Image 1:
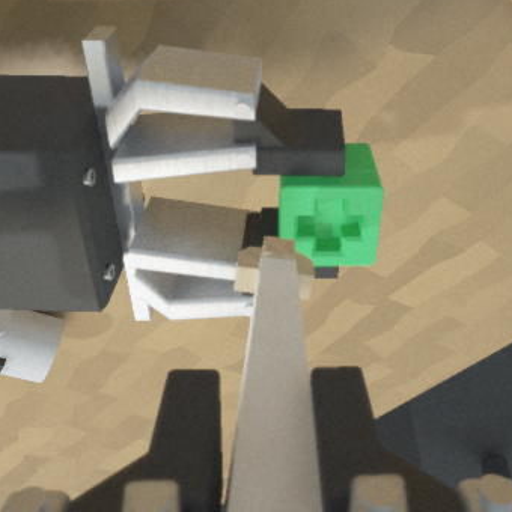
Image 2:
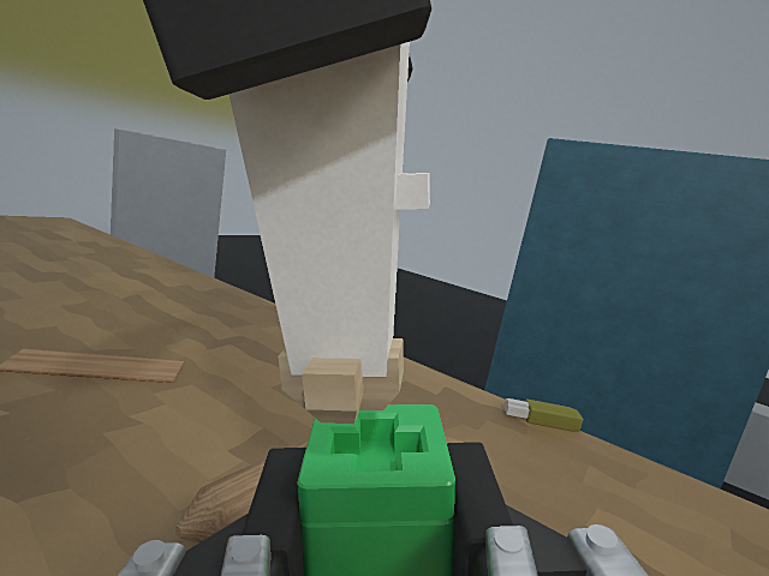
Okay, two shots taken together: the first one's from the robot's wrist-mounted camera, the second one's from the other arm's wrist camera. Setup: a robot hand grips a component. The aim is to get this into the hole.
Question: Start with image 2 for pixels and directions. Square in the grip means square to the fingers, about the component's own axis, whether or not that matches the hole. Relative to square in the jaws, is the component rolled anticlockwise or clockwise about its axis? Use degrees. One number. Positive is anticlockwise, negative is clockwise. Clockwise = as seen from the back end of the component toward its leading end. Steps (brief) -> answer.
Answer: Across its leading end, its midline runs from (308, 400) to (385, 402)
Square in the fingers, that would run from (307, 402) to (385, 399)
So it's rolled about 8° clockwise
Answer: -8
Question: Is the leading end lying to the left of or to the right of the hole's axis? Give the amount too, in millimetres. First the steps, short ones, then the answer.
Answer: Leading end at (346, 401), hole at (376, 438)
Gap along the axis ≈ 17.5 mm
Pushed straight in, it lands at (350, 492)
Its miss has a component of 28.0 px to the left
Scale that way ≈ 5.26 px/mm
Offset = 28.0 / 5.26 = 5.3 mm
Answer: 5.3 mm left
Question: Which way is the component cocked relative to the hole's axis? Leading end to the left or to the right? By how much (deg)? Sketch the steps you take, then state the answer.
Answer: Leading end at (346, 401)
30 mm back along its center line: (332, 217)
If it were straight, that would be at (339, 216)
The difference has a component of 6.4 px to the left
At about 6.9 px/mm, that's 6.4 / 6.9 = 0.9 mm
Its back end leans asin(0.9 / 30) = 2° that way, so its leading end points to the right
Answer: 2° right
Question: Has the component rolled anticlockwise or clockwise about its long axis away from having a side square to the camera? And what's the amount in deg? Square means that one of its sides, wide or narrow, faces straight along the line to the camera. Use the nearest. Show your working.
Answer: Across its leading end, its midline runs from (308, 400) to (385, 402)
Square to the camera, that would run from (307, 405) to (385, 397)
So it's rolled about 14° clockwise
Answer: 14° clockwise
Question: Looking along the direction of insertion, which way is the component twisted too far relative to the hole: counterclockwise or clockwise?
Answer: clockwise
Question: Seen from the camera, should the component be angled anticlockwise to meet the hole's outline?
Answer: Yes
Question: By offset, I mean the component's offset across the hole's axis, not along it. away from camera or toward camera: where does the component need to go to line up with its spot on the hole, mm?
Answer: away from camera, 15.7 mm
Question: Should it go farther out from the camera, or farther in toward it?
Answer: Farther out from the camera, 15.7 mm.
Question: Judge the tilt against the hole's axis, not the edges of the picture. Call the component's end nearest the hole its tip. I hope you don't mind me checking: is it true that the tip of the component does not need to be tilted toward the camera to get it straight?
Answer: No
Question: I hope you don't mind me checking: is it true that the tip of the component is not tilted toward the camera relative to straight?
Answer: Yes
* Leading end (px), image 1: (274, 257)
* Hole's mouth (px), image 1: (330, 228)
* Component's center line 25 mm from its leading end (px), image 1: (272, 333)
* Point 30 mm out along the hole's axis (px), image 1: (341, 307)
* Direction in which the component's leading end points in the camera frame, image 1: [0.00, -0.48, 0.88]
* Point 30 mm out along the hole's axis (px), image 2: (373, 300)
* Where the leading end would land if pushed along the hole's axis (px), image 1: (274, 215)
